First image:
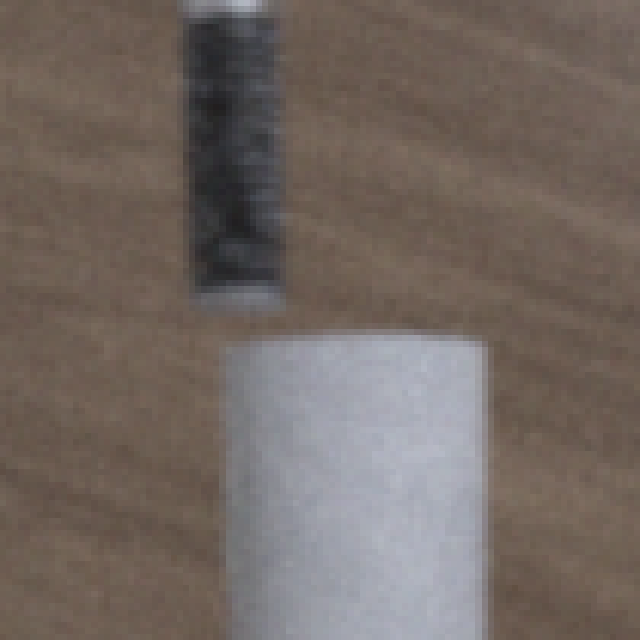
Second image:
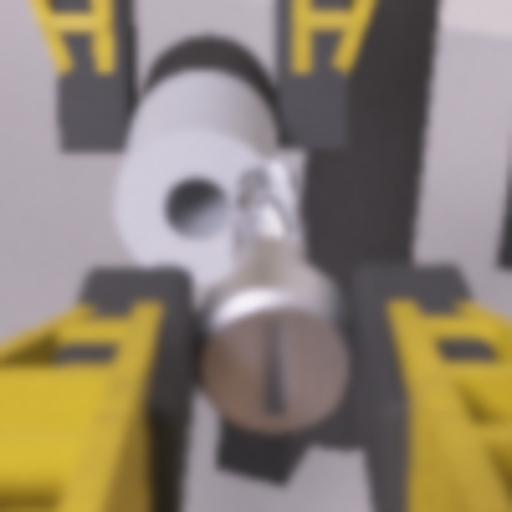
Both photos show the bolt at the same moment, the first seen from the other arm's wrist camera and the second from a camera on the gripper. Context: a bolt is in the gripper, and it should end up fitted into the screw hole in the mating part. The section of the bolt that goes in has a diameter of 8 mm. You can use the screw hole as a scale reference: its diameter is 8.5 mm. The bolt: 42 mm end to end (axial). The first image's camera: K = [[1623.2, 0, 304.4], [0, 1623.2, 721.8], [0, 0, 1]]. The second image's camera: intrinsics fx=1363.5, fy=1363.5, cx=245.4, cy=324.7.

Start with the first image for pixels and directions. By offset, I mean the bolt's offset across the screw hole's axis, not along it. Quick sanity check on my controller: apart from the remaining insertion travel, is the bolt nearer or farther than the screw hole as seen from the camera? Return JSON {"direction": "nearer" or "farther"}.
{"direction": "nearer"}
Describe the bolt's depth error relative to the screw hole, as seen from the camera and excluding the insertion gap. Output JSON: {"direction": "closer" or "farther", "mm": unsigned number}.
{"direction": "closer", "mm": 3}
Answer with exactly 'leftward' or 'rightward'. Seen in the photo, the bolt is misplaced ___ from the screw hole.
leftward
